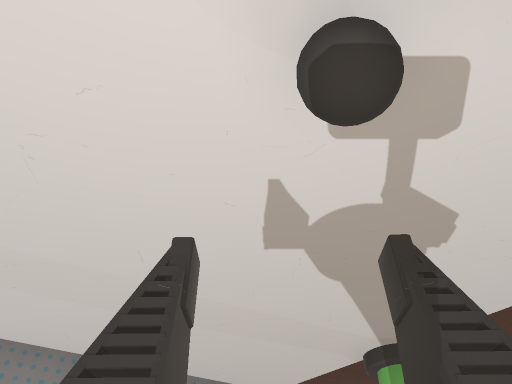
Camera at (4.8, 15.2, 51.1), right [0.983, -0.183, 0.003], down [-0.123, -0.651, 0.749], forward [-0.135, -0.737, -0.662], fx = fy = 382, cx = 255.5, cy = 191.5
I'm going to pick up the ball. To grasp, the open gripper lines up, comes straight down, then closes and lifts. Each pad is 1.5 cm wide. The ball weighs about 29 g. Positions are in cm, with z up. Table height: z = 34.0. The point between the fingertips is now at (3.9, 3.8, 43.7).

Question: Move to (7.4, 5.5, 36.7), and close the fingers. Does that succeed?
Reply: Yes
